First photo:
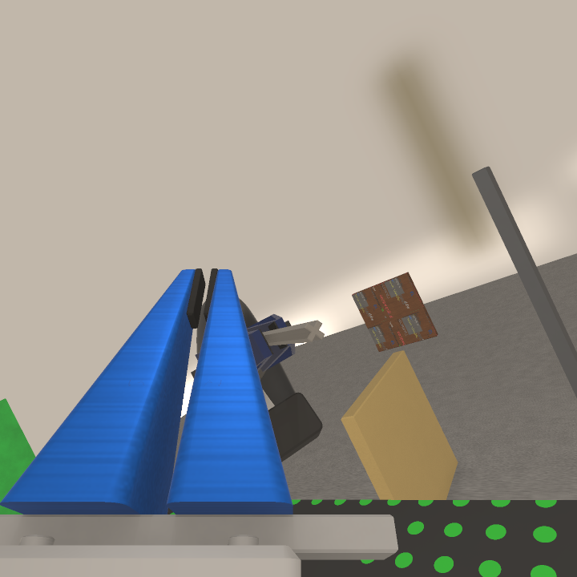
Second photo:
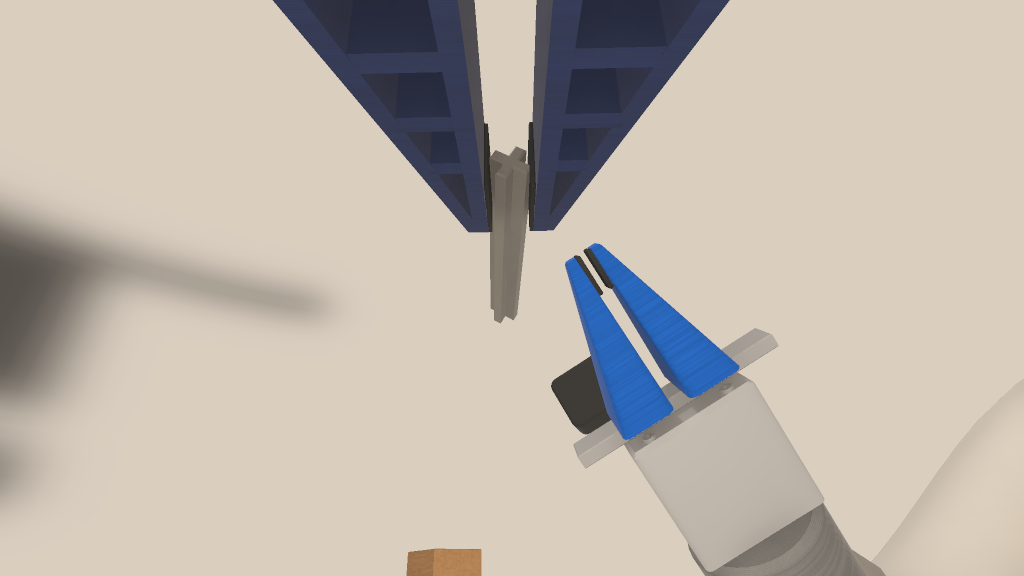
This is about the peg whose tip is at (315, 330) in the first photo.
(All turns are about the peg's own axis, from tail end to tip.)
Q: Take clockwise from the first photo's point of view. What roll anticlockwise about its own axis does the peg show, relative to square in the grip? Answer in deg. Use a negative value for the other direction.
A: 30
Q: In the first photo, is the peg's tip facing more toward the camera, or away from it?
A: toward
